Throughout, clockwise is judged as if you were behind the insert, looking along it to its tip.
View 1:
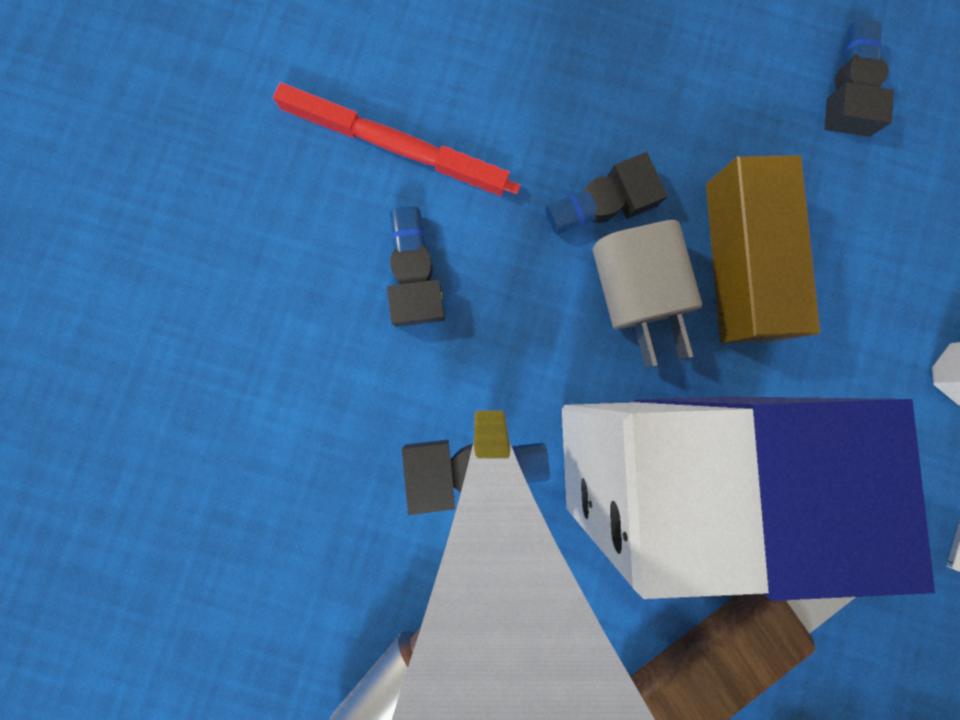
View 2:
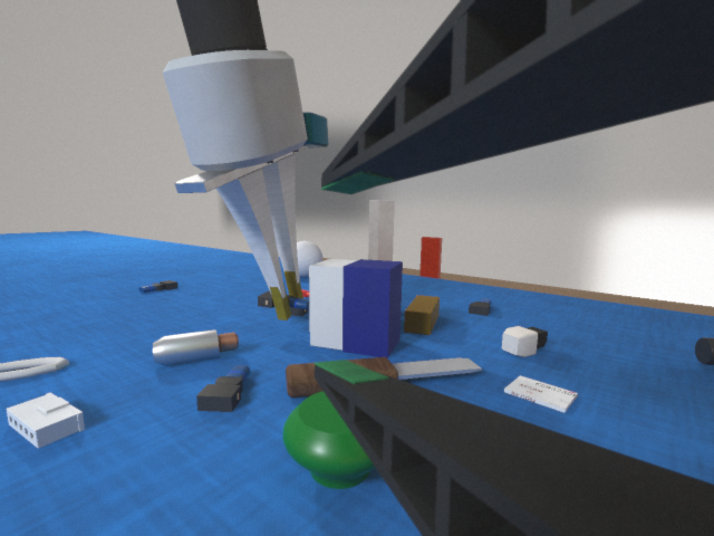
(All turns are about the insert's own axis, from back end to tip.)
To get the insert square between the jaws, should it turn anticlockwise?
No
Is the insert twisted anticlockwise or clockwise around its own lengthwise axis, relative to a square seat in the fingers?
Anticlockwise
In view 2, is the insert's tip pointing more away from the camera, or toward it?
Toward
